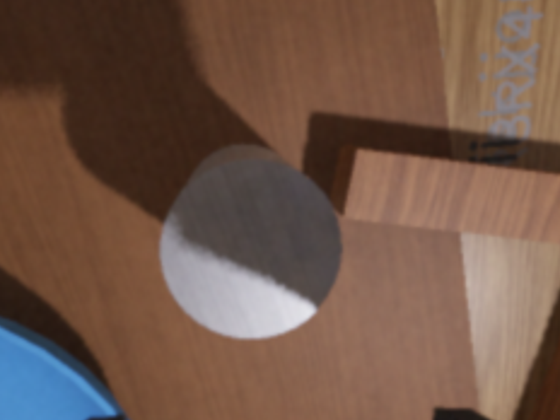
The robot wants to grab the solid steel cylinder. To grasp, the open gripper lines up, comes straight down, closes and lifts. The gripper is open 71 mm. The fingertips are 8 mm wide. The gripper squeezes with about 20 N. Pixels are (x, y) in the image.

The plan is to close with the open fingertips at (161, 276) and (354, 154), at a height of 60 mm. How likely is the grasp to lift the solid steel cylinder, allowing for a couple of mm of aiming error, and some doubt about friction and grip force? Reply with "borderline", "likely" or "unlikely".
likely
